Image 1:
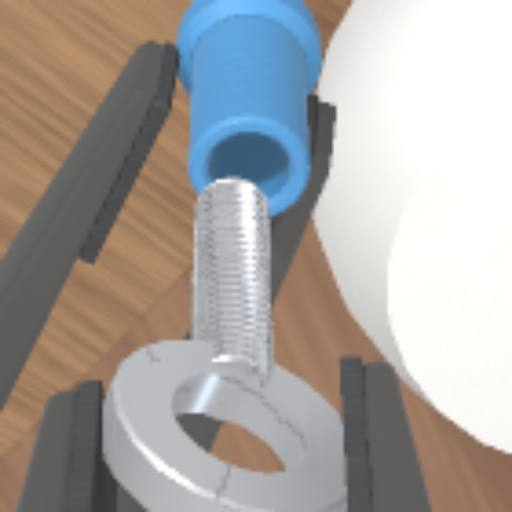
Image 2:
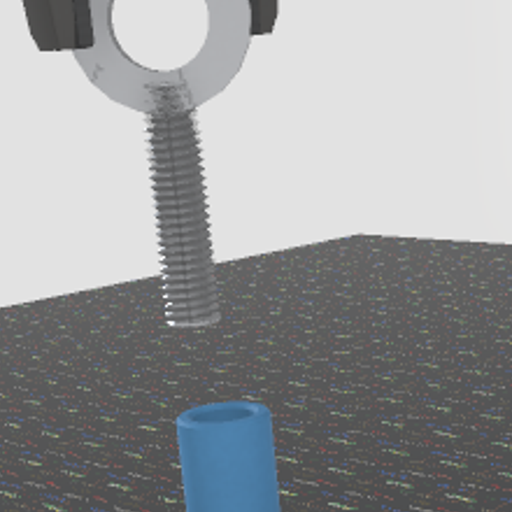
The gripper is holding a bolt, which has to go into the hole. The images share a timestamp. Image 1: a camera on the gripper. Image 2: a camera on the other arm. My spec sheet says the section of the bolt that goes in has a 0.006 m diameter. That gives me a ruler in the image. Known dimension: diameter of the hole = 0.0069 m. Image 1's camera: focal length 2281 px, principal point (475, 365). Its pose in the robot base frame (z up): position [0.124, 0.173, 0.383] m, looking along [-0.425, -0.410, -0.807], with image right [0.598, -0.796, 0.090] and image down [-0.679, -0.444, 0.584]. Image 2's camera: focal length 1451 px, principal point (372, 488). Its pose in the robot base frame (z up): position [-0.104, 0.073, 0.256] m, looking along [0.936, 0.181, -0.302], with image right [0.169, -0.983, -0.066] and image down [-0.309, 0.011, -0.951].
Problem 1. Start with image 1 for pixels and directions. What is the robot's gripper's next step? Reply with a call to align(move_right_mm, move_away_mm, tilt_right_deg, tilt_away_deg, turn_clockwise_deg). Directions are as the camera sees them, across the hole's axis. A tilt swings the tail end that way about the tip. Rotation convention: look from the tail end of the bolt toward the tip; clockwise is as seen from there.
align(1.4, 2.4, 0, 0, 0)
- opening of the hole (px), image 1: (249, 171)
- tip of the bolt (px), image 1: (232, 207)
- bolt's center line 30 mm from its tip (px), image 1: (230, 435)
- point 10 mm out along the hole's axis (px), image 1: (249, 234)
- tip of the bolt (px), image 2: (193, 322)
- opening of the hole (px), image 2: (222, 412)
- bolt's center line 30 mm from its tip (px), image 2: (160, 27)
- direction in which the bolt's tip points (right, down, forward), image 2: [0.07, 0.95, 0.30]
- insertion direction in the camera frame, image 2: [0.07, 0.95, 0.30]
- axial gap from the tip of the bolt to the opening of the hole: 9.7 mm
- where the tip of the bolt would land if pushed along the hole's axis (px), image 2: (203, 410)
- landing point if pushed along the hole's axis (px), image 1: (232, 146)
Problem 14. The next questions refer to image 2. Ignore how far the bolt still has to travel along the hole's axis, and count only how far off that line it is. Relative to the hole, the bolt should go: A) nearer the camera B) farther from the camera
A
